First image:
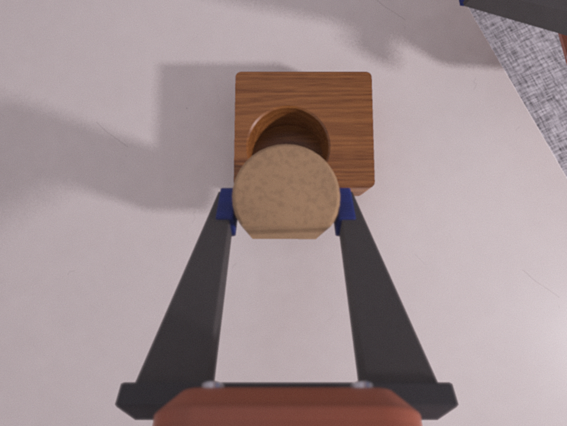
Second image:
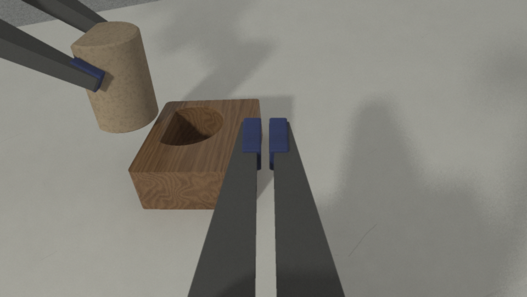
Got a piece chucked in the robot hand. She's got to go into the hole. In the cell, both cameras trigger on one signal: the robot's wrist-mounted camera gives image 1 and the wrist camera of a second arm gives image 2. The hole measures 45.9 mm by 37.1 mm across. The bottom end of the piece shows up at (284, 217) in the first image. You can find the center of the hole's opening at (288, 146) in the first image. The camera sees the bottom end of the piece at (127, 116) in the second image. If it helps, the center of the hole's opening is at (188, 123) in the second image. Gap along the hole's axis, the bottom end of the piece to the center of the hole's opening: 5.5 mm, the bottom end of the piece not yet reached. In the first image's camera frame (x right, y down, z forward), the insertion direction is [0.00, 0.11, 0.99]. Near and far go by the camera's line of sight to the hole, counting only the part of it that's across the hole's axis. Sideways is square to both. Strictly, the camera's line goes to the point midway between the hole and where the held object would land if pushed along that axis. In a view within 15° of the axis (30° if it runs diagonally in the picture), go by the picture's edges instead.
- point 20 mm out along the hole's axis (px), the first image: (288, 134)
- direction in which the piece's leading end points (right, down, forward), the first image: [-0.01, 0.16, 0.99]
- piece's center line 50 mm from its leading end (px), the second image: (106, 44)
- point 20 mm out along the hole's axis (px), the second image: (182, 97)
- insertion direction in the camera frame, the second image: [0.09, 0.80, 0.59]
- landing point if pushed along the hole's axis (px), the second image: (130, 123)
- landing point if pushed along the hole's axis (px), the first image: (284, 218)

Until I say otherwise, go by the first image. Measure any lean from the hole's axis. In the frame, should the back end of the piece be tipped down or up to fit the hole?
down

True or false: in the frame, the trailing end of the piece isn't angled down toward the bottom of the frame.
True

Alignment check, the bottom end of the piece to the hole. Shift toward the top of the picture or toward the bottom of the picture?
up

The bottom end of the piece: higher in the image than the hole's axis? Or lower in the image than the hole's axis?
lower

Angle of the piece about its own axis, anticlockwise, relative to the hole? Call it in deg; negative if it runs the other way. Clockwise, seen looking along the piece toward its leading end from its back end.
0

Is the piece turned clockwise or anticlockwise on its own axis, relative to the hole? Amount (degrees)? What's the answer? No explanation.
0°

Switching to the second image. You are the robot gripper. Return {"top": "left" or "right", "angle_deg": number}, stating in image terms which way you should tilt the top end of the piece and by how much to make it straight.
{"top": "left", "angle_deg": 2}

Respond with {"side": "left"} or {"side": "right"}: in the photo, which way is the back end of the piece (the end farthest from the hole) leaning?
{"side": "right"}
